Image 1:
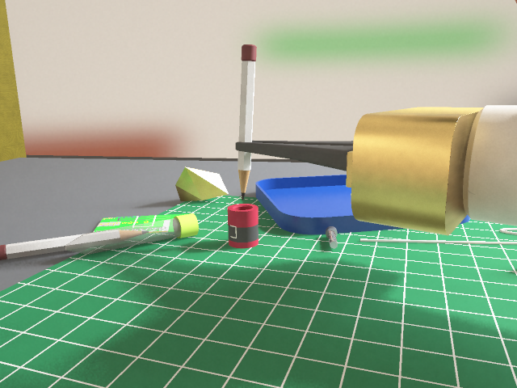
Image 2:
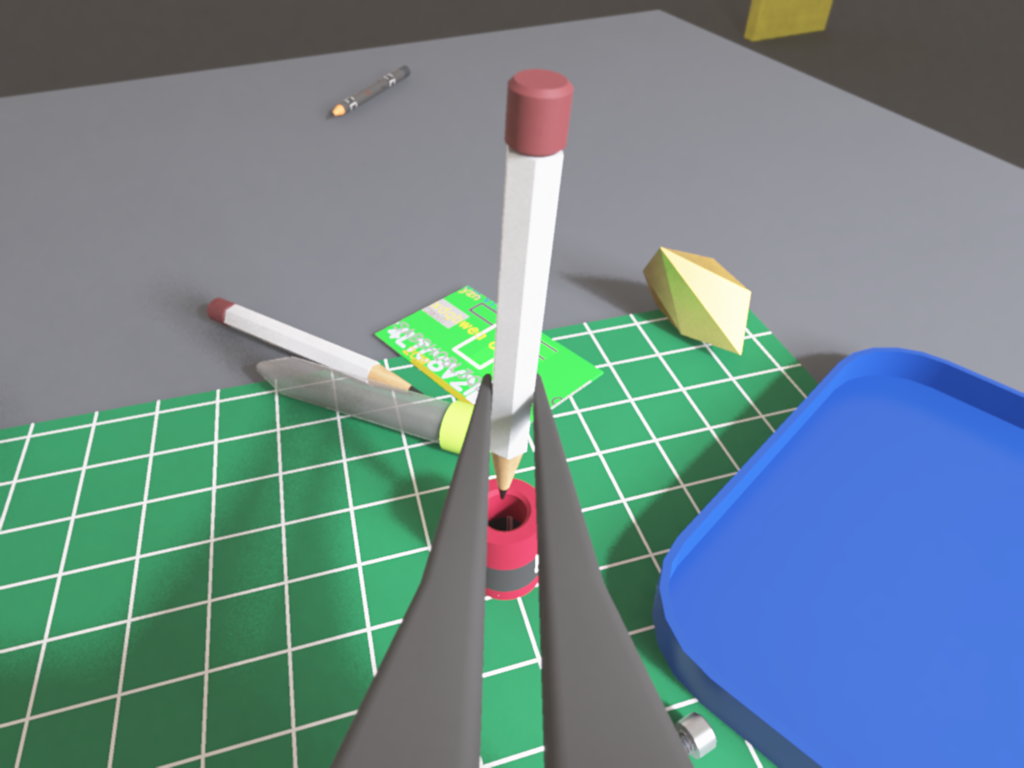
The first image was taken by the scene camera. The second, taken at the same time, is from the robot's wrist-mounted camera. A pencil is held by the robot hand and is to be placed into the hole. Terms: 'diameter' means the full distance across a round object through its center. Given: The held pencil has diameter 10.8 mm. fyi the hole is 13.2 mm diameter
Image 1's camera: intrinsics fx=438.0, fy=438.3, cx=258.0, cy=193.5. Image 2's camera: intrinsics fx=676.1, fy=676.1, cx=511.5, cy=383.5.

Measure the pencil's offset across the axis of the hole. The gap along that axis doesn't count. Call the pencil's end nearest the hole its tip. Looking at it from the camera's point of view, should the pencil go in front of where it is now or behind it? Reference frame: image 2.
behind
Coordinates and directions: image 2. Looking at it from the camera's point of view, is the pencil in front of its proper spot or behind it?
front
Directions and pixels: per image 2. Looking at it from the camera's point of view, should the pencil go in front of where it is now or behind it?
behind
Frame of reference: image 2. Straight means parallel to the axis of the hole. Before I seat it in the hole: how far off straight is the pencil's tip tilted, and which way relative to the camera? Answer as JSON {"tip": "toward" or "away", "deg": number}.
{"tip": "away", "deg": 2}
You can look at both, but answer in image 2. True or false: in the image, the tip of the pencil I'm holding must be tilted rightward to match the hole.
True
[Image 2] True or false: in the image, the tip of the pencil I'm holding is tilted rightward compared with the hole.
False
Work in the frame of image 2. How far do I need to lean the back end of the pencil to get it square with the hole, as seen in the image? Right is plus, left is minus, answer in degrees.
-4°
